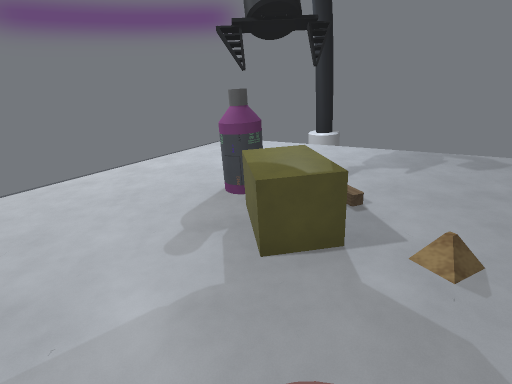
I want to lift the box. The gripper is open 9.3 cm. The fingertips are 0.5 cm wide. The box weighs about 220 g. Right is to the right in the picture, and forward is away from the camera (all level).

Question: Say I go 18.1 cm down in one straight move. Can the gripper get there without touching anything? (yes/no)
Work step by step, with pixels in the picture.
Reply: Path of the gripper's tip: (280, 67) to (283, 193)
Height above the table: 17.7 cm to -0.4 cm
After 5.2 cm, a finger hits the bottle at (237, 88).
Answer: no
